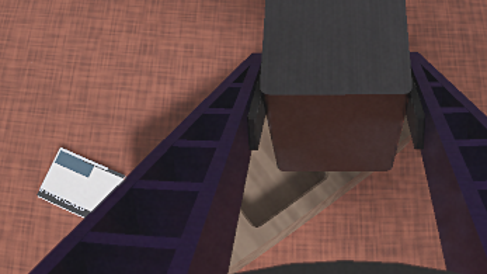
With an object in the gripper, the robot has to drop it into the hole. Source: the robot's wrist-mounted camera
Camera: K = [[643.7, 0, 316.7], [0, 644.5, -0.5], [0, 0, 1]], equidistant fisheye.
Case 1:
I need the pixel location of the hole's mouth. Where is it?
[264, 165]
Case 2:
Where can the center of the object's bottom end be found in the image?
[334, 118]
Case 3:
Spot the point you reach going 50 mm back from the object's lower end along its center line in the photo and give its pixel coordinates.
[335, 36]
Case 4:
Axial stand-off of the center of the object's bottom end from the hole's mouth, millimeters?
54.3 mm
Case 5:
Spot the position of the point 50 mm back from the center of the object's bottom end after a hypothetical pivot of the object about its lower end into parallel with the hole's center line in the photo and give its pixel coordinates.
[366, 42]
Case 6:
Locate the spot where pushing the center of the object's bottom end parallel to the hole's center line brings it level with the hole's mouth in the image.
[312, 170]
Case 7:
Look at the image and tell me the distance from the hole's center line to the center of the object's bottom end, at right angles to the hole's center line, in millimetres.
18.9 mm
